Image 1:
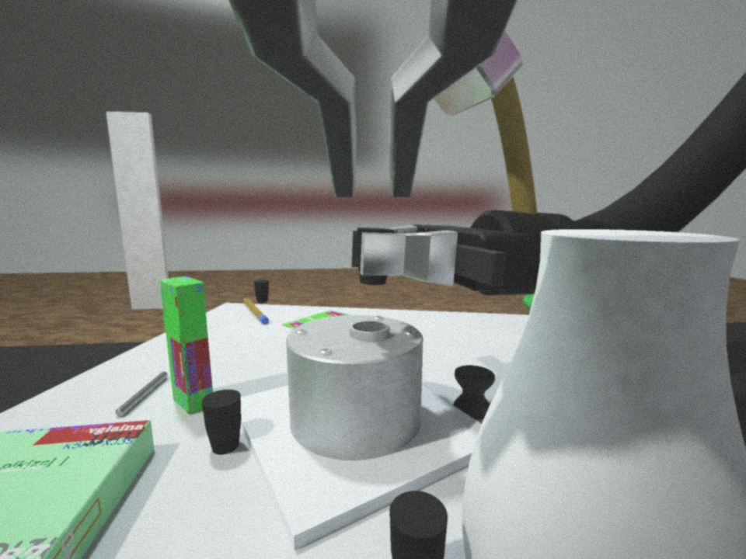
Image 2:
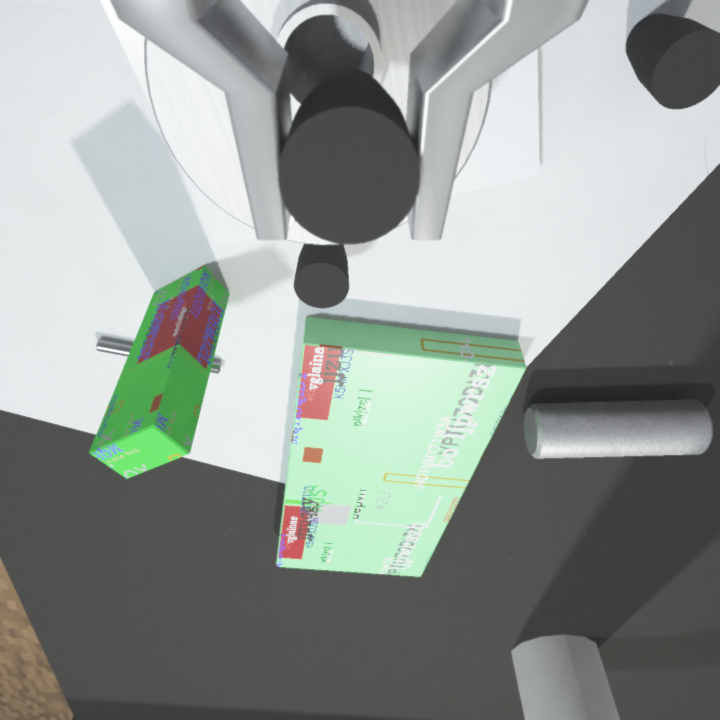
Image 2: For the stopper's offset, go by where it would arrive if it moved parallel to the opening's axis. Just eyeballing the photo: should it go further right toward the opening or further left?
It should go further left.
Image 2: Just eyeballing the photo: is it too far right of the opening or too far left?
It's too far right.
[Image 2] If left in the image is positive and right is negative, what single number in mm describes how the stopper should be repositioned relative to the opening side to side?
+4.5 mm
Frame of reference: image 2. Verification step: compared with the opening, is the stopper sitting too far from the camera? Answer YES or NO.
NO
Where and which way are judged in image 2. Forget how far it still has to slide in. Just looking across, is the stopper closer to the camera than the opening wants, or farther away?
closer
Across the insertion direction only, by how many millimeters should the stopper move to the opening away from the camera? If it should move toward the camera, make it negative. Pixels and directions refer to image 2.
+0.9 mm
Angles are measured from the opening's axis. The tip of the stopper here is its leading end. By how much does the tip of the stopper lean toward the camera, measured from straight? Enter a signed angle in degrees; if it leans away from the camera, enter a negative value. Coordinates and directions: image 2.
-3°
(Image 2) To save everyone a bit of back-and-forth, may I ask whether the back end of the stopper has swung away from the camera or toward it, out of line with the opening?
Toward
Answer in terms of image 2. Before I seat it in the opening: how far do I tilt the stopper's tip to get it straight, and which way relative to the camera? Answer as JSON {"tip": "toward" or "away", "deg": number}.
{"tip": "toward", "deg": 3}
